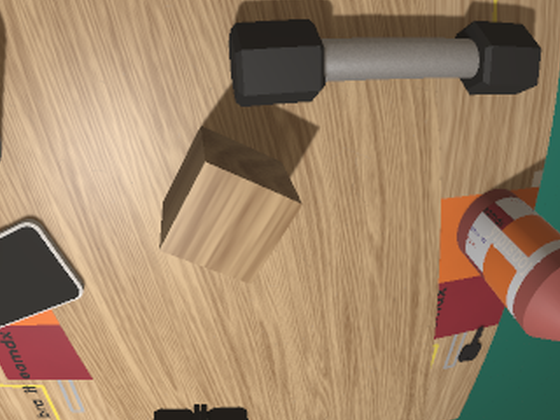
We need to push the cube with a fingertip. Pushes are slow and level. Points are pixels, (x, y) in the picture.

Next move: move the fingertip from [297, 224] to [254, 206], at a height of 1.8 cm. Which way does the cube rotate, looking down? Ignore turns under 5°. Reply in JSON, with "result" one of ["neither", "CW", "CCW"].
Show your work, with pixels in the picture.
In the picture, it goes mostly left.
The center of mass is at [225, 202]. Projected to the push's height, it's at [224, 195].
The push's line passes through the center of mass.
Pushing left, through the center of mass, slides it with almost no turn.
Answer: {"result": "neither"}
